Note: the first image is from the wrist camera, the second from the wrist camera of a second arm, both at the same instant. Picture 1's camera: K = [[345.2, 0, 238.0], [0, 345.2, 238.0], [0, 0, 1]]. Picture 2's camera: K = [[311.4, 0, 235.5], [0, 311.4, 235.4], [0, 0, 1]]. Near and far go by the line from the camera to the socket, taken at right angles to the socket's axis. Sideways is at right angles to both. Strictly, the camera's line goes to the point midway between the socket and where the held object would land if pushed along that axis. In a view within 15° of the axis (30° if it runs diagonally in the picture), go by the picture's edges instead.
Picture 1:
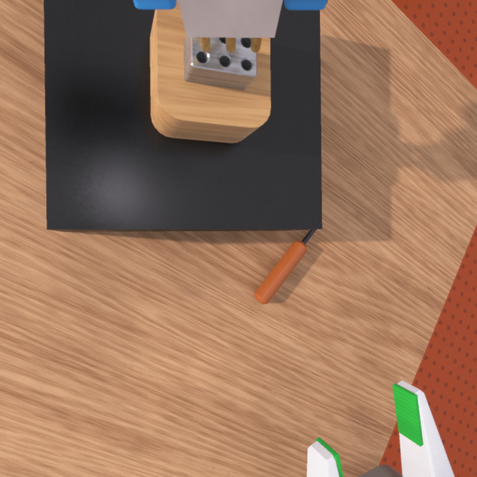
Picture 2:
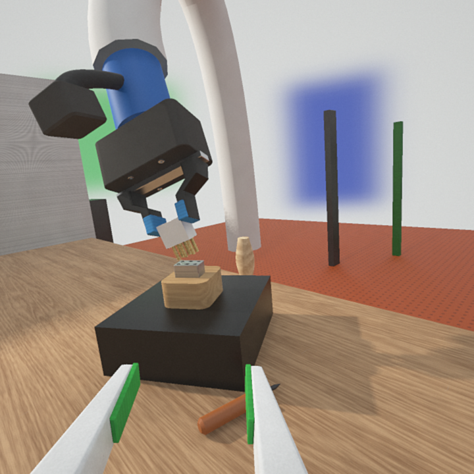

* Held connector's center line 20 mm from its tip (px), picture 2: [179, 235]
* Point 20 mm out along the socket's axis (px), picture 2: [186, 241]
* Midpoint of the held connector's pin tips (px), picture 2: [188, 255]
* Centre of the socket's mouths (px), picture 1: [225, 48]
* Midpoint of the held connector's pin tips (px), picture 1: [230, 35]
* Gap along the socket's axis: 6 mm
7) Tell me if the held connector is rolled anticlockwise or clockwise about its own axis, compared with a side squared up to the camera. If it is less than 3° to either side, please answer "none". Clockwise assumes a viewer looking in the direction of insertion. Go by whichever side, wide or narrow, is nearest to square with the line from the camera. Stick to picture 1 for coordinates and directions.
none
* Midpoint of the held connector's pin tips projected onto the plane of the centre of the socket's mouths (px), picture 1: [224, 45]
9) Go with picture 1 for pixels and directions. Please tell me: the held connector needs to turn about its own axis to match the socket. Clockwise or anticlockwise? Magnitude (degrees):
0°
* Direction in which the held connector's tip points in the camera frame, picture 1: [-0.02, -0.03, 1.00]
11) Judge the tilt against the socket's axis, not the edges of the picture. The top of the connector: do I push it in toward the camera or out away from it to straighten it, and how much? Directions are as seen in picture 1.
Out away from the camera, 11 degrees
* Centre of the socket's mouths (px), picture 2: [188, 262]
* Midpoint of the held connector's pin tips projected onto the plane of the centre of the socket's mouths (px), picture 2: [189, 262]
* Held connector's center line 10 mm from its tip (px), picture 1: [230, 16]
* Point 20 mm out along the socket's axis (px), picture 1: [246, 12]
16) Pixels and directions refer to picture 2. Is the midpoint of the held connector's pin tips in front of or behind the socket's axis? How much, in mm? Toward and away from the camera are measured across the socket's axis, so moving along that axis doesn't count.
1 mm behind
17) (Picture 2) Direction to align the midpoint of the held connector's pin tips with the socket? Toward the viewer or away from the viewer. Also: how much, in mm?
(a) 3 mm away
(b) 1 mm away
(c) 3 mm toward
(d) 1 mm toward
d
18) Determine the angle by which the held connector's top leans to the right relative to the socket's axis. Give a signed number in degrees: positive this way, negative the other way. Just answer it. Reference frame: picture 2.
-18
